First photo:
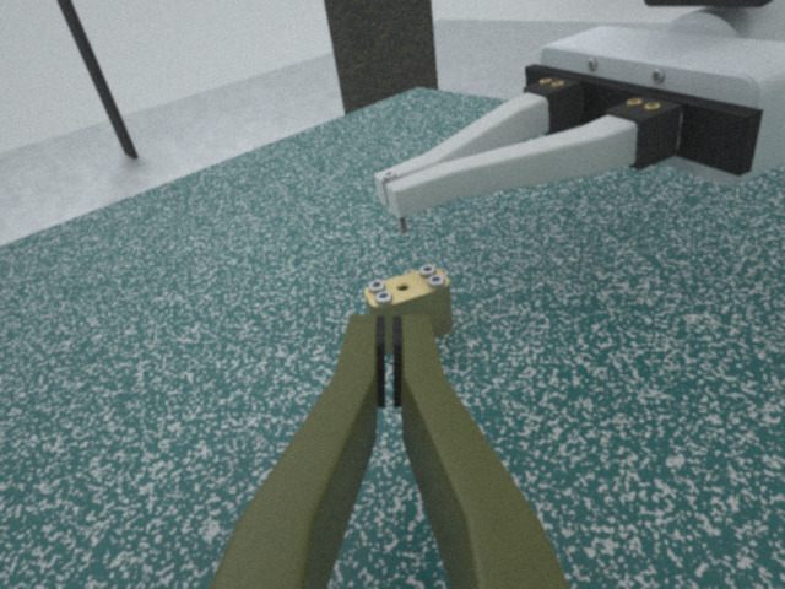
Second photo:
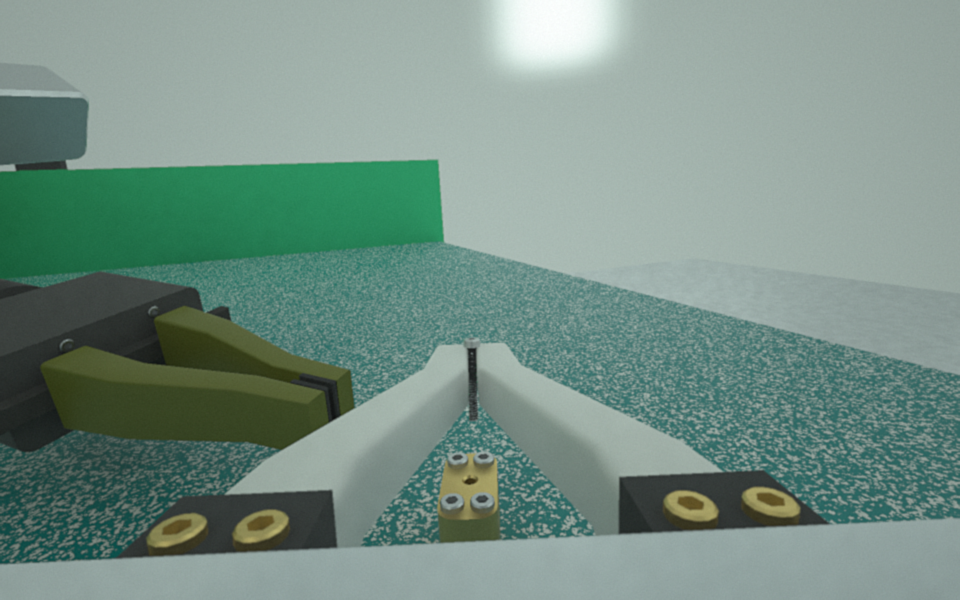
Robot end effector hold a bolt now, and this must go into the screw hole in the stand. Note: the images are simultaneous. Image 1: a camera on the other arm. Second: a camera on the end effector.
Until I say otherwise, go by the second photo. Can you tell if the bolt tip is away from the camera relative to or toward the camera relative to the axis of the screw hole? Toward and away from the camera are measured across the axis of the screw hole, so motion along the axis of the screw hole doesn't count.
Toward
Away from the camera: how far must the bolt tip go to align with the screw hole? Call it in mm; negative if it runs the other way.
4.6
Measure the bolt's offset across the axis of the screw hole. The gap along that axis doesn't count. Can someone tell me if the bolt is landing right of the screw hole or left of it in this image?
It's landing right of it.
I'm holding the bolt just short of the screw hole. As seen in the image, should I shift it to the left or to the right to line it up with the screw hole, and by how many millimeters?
To the left, 2.1 mm
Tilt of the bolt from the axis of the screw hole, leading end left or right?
Left
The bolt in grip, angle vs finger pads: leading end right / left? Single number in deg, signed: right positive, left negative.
-1
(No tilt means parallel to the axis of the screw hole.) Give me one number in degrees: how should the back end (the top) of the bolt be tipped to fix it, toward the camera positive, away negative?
+6°
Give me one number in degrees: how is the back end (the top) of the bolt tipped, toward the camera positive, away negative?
-6°
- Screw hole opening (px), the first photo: (403, 287)
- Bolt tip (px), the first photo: (404, 231)
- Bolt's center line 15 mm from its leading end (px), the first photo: (394, 196)
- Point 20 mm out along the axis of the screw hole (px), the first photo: (396, 243)
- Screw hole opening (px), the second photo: (470, 479)
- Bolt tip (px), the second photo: (473, 420)
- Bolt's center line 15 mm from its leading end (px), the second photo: (472, 368)
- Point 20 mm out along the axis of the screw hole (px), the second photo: (466, 420)
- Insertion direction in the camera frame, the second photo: [0.05, 0.98, 0.22]
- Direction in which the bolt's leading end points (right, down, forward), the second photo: [0.02, 0.99, 0.11]
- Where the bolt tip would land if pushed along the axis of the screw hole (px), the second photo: (477, 488)
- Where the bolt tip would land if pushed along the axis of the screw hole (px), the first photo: (411, 280)
